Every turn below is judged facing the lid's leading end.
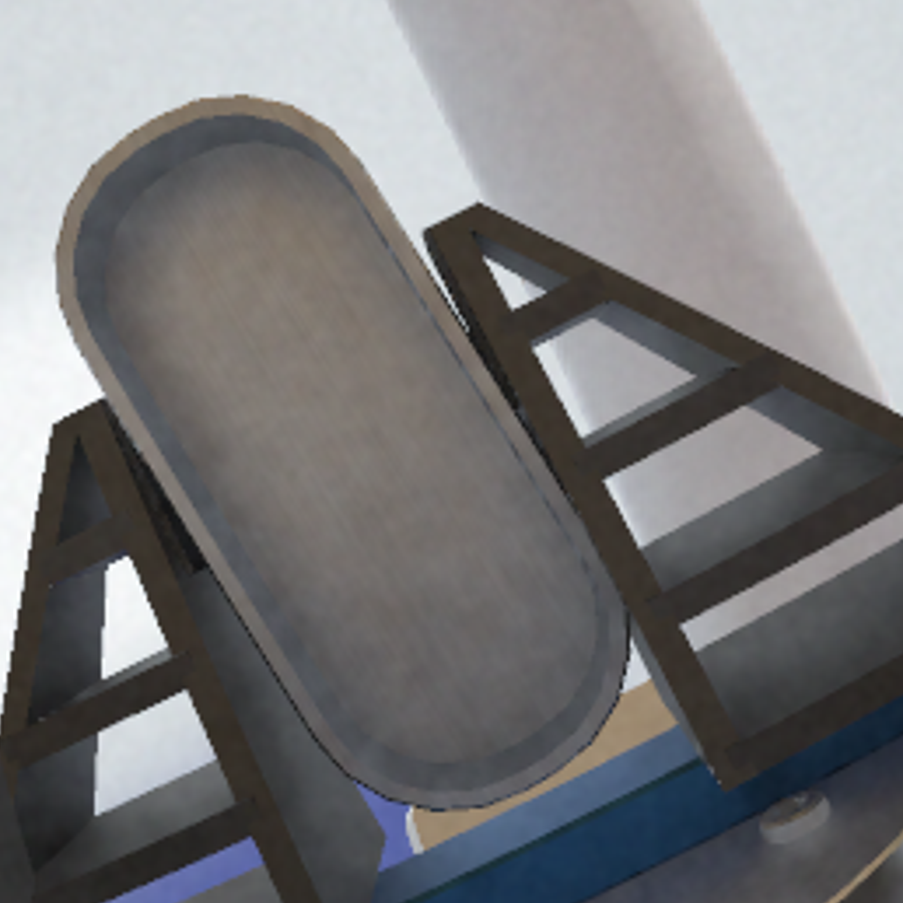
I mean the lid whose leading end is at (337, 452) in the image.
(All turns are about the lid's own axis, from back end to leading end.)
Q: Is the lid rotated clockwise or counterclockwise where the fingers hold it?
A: Counterclockwise
